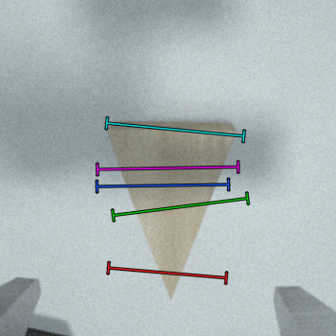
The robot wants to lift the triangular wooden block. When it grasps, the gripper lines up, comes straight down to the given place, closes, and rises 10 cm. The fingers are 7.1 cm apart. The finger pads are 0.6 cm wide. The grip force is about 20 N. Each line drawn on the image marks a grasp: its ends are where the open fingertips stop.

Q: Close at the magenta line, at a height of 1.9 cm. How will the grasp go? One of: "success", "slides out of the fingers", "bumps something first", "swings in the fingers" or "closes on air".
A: success
